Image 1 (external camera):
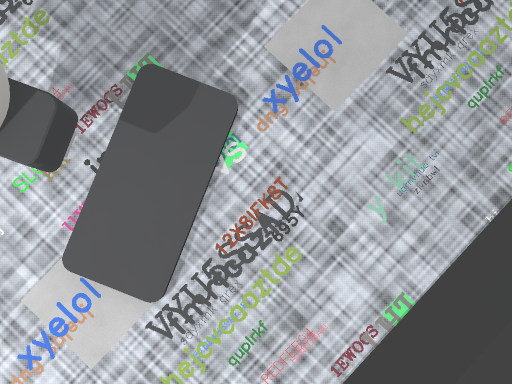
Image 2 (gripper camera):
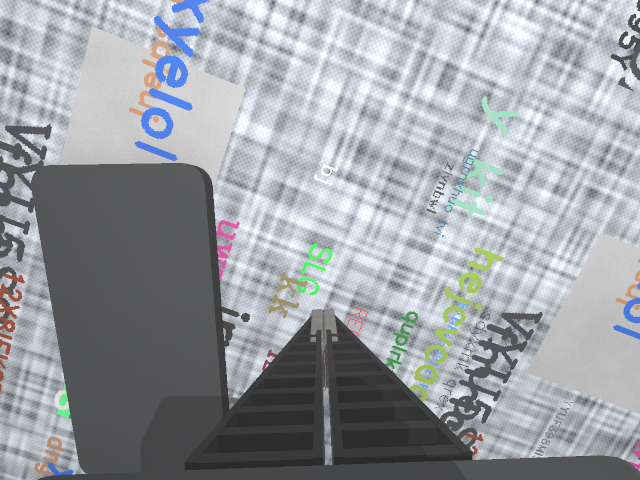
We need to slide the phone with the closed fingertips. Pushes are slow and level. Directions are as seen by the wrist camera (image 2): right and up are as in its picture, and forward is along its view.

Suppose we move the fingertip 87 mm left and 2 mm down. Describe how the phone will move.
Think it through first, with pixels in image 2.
The push goes from (323, 326) to (140, 330).
In image 2, it goes mostly left.
The center of mass is at (142, 330).
The push's line passes through the center of mass.
Pushing left, through the center of mass, slides it with almost no turn.
Answer: It slides along with almost no turn.
